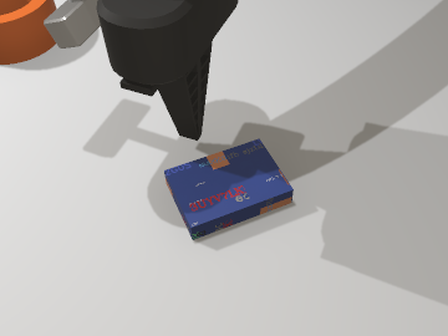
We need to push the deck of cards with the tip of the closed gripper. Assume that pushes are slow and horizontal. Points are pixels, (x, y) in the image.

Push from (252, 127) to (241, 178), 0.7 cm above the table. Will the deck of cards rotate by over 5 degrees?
Yes
